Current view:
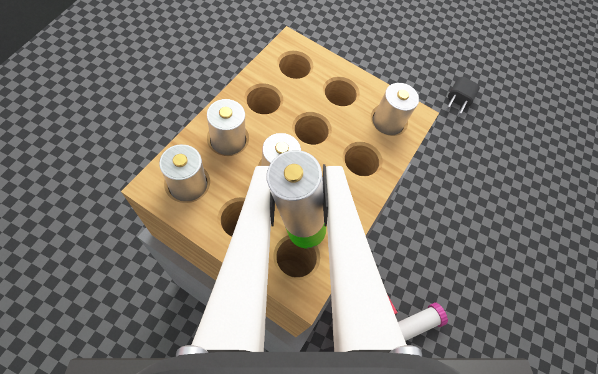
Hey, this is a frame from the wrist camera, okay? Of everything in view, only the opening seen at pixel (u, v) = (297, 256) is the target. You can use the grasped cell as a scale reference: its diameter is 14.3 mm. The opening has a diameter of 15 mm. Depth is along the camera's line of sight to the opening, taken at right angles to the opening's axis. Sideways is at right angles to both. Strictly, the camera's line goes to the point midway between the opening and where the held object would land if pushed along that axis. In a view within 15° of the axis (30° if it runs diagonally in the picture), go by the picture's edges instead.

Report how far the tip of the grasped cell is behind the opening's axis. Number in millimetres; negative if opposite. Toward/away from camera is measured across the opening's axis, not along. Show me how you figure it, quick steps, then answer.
Tip at (307,229), opening at (297,256)
Gap along the axis ≈ 2.3 mm
Pushed straight in, it lands at (306,231)
Its miss has a component of 26.1 px away from the viewer
Scale that way ≈ 2.56 px/mm
Offset = 26.1 / 2.56 = 10.2 mm
Final answer: +10.2

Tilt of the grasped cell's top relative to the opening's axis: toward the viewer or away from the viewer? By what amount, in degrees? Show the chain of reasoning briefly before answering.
Tip at (307,229)
50 mm back along its center line: (293,174)
If it were straight, that would be at (332,165)
The difference has a component of 20.3 px toward the viewer
At about 3.4 px/mm, that's 20.3 / 3.4 = 6.0 mm
Its top leans asin(6.0 / 50) = 7° that way, so its tip points away from the viewer
Final answer: 7° toward

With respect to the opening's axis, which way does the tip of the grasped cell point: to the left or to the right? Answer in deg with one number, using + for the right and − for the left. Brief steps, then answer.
Tip at (307,229)
50 mm back along its center line: (293,174)
If it were straight, that would be at (332,165)
The difference has a component of 32.7 px to the left
At about 3.89 px/mm, that's 32.7 / 3.89 = 8.4 mm
Its top leans asin(8.4 / 50) = 10° that way, so its tip points to the right
Final answer: +10
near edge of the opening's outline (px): (289,275)
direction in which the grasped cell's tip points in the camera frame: [0.09, 0.39, 0.92]
